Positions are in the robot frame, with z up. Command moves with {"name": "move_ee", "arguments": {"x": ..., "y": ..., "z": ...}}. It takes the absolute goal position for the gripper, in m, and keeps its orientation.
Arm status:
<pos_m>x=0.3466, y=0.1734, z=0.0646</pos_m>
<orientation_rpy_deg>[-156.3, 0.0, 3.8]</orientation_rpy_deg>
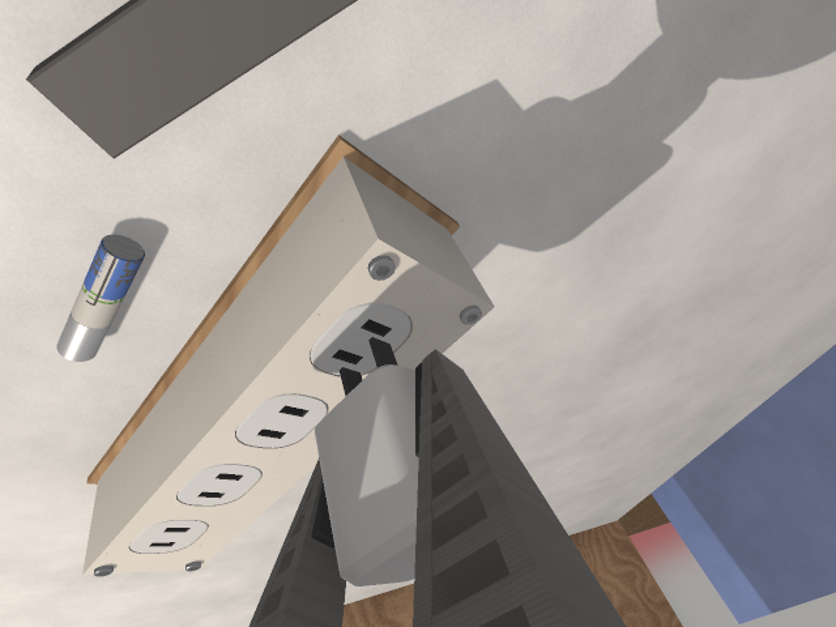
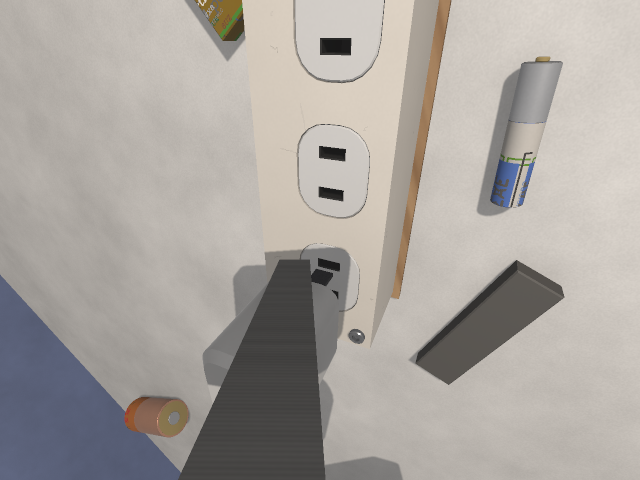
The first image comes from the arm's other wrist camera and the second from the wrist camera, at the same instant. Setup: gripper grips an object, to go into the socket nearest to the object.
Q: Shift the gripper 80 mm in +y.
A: {"name": "move_ee", "arguments": {"x": 0.3466, "y": 0.2534, "z": 0.0646}}
